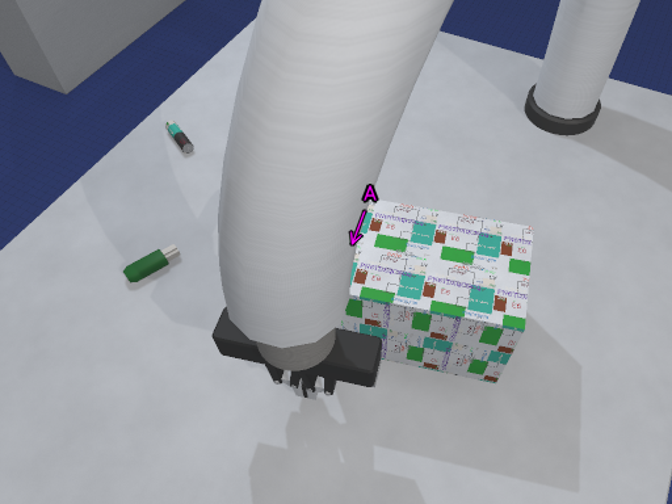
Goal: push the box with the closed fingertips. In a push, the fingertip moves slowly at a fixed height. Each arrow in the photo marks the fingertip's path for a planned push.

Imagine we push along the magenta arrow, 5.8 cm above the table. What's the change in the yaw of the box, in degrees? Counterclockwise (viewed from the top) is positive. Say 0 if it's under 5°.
14
